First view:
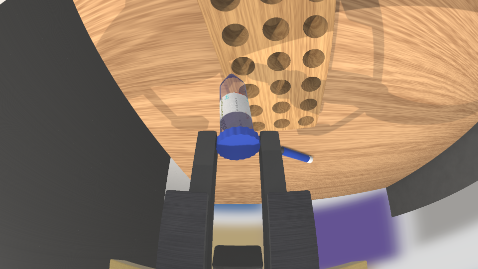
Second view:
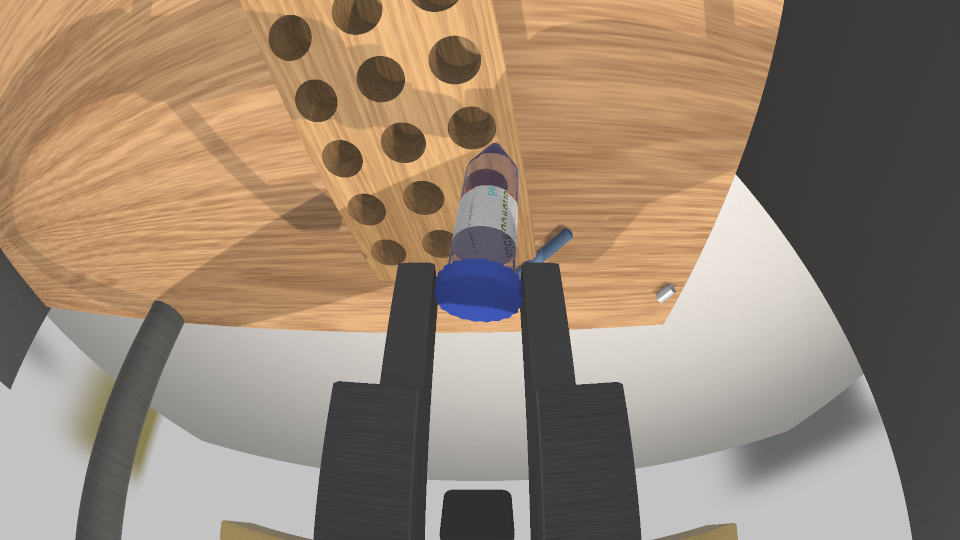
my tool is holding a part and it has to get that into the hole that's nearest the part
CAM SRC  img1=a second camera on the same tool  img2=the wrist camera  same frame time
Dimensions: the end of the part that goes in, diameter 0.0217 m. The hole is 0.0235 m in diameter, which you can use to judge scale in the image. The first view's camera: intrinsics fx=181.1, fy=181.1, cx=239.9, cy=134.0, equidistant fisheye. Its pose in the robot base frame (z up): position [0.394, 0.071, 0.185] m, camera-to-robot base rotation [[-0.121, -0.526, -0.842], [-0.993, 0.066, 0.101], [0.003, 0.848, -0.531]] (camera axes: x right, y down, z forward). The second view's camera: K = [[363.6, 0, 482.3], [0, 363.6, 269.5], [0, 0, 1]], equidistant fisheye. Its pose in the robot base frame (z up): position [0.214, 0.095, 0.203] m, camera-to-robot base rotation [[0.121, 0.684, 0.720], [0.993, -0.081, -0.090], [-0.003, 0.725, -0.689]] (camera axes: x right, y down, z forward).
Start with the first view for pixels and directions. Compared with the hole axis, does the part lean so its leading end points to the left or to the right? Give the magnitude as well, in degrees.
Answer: Left, 5°

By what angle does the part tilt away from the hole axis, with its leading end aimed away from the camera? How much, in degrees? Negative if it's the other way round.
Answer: 7

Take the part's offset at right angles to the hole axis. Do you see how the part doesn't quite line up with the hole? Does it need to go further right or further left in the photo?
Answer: It needs to go further right.

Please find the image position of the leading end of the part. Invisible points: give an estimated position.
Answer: [231, 76]

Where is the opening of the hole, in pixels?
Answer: [243, 66]

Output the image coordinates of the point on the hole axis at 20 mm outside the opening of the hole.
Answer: [243, 79]

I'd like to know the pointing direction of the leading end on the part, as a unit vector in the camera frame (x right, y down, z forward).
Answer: [-0.09, -0.77, 0.63]

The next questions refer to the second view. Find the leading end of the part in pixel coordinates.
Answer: [495, 147]

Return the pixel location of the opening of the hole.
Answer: [471, 128]

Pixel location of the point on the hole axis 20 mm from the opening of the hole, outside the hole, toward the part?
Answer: [470, 146]

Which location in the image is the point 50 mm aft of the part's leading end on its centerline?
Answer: [485, 228]

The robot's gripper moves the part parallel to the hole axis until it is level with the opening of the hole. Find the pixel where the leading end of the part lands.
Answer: [494, 131]

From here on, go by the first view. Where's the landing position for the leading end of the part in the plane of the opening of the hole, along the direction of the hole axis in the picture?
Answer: [231, 65]
